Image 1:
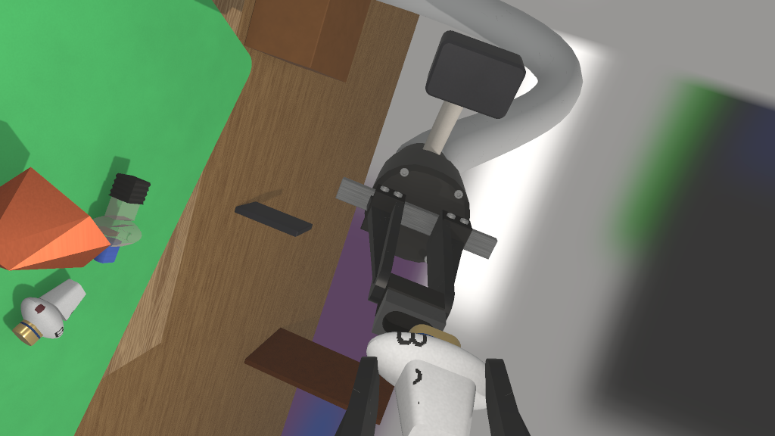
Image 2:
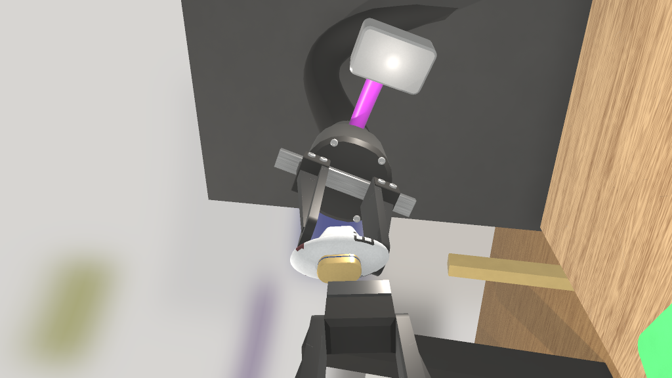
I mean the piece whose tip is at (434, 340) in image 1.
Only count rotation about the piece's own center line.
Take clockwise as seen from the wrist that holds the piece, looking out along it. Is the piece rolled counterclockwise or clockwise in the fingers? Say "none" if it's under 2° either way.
Clockwise

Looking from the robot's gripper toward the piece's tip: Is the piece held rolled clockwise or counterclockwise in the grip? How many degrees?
25° clockwise

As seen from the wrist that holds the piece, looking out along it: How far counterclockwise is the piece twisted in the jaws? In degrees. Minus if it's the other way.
-25
